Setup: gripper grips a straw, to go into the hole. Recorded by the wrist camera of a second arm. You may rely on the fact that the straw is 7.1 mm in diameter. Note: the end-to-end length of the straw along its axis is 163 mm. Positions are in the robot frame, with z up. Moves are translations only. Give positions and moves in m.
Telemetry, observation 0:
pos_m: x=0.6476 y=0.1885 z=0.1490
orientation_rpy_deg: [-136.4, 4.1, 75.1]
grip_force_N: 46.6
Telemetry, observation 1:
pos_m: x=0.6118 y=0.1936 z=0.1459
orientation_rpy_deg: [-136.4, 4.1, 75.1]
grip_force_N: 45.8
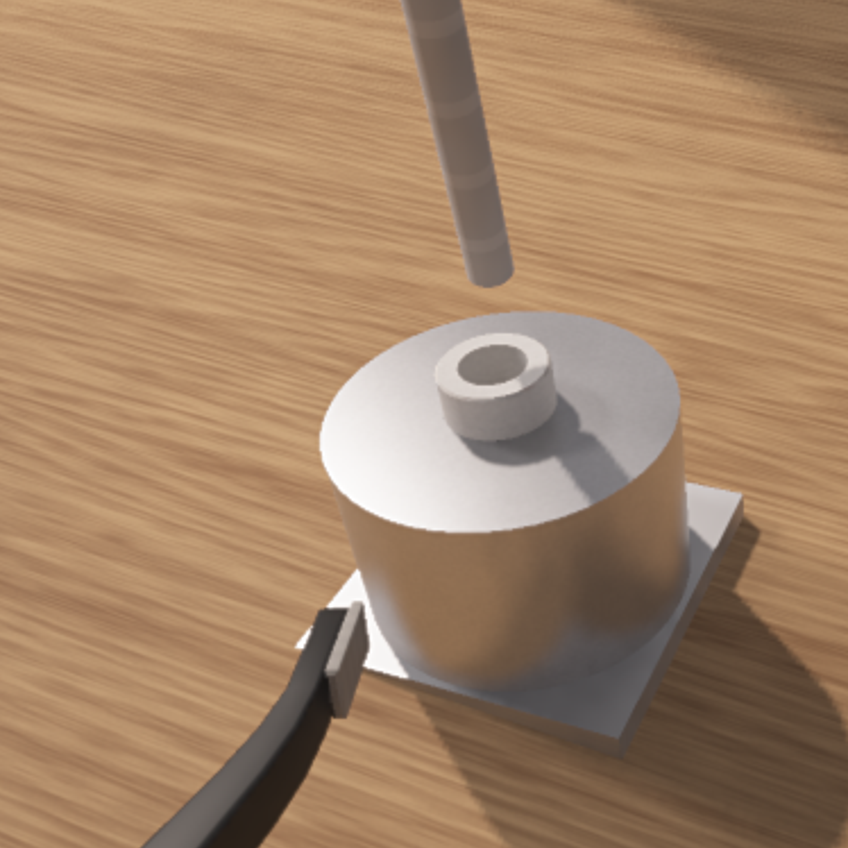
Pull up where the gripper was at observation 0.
x=0.6476 y=0.1885 z=0.1490
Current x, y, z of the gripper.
x=0.6118 y=0.1936 z=0.1459
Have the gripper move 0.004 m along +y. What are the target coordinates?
x=0.6118 y=0.1976 z=0.1459
